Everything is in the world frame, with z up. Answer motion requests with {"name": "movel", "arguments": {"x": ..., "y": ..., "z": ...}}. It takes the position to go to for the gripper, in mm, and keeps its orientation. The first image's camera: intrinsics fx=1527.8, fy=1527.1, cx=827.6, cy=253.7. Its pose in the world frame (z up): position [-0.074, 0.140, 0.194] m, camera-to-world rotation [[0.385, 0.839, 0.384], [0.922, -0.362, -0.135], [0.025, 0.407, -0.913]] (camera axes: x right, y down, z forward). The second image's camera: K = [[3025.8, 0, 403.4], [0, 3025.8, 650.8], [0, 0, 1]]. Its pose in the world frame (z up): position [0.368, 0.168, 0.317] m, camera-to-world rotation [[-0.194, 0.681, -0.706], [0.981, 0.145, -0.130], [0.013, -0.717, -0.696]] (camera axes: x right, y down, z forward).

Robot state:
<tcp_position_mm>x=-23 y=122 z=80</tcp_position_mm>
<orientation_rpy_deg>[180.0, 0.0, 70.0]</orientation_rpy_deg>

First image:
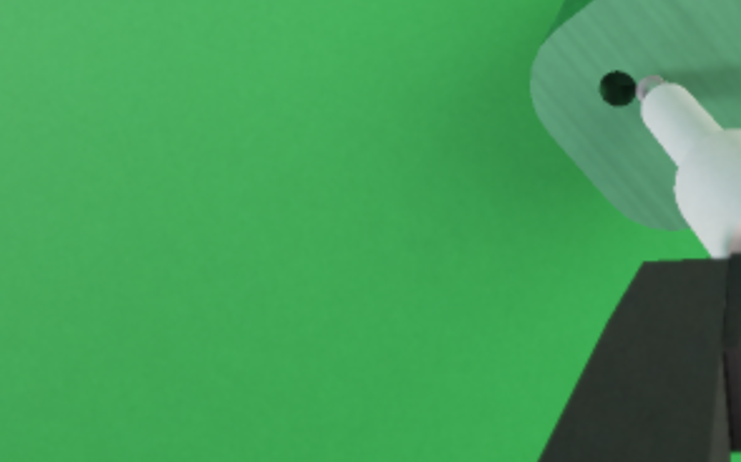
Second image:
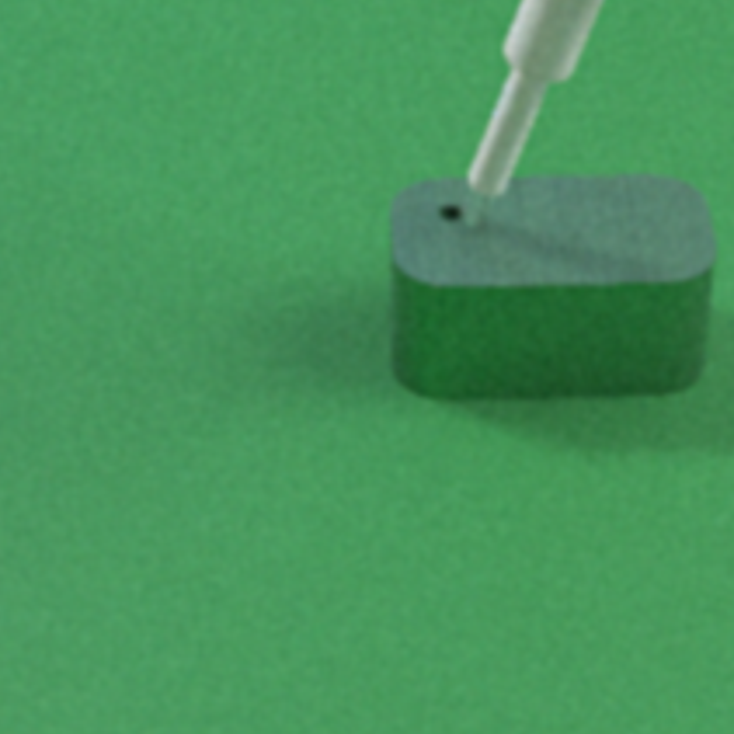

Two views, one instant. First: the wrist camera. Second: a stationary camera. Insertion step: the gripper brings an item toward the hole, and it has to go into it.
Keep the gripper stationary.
{"name": "movel", "arguments": {"x": -23, "y": 122, "z": 80}}
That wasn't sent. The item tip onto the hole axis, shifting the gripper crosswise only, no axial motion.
{"name": "movel", "arguments": {"x": -25, "y": 118, "z": 80}}
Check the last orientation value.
[180.0, 0.0, 70.0]
